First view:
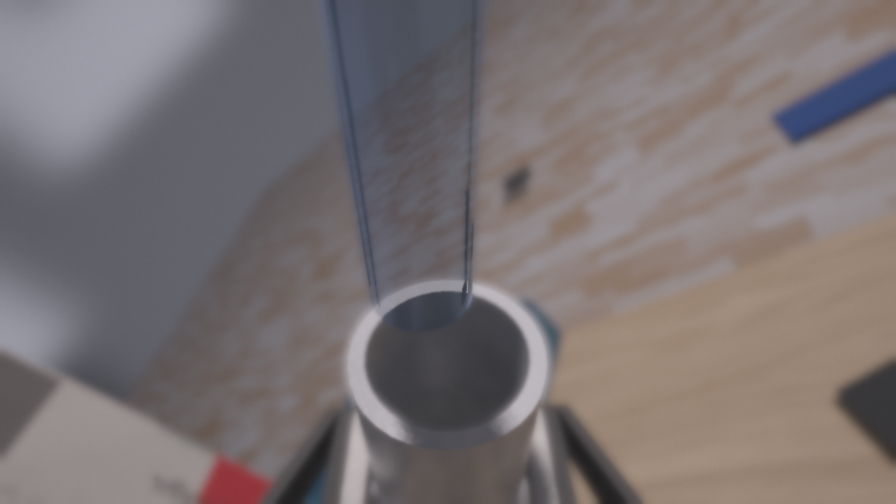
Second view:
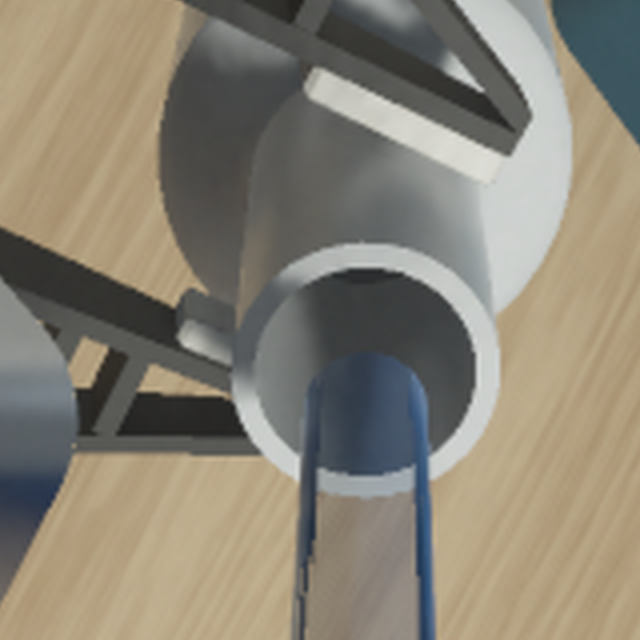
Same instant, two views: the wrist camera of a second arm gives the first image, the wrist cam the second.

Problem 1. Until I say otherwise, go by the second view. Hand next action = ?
It's lined up and straight, so slide it straight in.
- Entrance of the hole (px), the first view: [447, 352]
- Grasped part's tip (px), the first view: [421, 290]
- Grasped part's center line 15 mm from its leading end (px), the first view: [409, 87]
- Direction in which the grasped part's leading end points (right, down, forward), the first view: [0.00, 0.72, 0.70]
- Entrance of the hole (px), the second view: [365, 375]
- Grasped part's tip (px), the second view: [365, 411]
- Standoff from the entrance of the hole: 8.8 mm
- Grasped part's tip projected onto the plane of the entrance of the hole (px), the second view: [365, 345]
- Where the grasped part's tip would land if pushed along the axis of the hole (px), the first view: [426, 362]
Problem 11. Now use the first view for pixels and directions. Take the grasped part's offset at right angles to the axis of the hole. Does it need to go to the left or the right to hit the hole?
right
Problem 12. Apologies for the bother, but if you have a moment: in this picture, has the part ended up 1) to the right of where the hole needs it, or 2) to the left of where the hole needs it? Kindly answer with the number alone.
2
